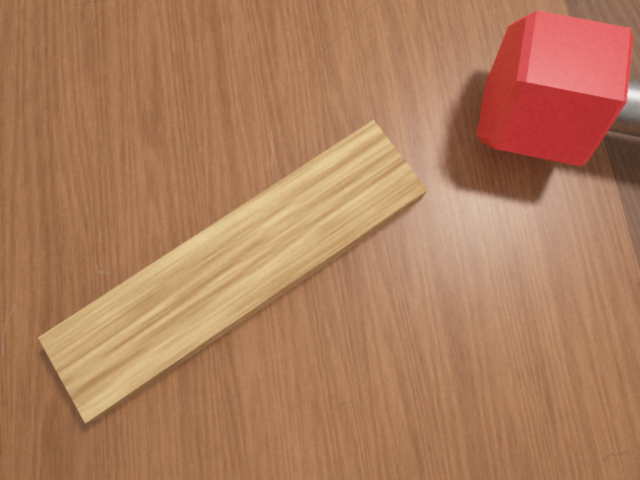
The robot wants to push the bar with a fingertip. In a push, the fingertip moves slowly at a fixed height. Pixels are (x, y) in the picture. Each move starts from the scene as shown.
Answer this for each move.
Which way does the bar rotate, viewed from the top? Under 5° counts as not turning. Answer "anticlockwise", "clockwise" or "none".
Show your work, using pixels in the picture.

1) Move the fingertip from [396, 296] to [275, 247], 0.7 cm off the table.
Center of mass: [241, 264]
Looking along the push, its line passes 1.4 cm right of the center of mass.
Pushing on the right turns it counterclockwise.
Answer: anticlockwise

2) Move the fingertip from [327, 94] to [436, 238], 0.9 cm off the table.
Center of mass: [241, 264]
Looking along the push, its line passes 8.5 cm left of the center of mass.
Pushing on the left turns it clockwise.
Answer: clockwise

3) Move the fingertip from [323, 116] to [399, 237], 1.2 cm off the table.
Center of mass: [241, 264]
Looking along the push, its line passes 7.2 cm left of the center of mass.
Pushing on the left turns it clockwise.
Answer: clockwise

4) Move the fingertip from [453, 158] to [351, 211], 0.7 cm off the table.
Center of mass: [241, 264]
Looking along the push, its line passes 0.1 cm left of the center of mass.
That leaves almost no lever to turn it.
Answer: none

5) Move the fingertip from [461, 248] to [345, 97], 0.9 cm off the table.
Center of mass: [241, 264]
Looking along the push, its line passes 9.1 cm right of the center of mass.
Pushing on the right turns it counterclockwise.
Answer: anticlockwise
